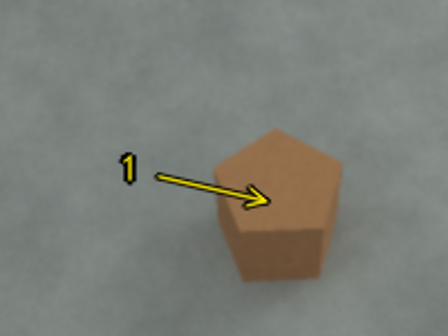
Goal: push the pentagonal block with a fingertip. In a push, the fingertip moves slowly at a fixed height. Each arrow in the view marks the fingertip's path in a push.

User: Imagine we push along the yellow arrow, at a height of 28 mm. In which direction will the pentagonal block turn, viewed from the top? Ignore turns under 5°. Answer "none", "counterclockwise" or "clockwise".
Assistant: none
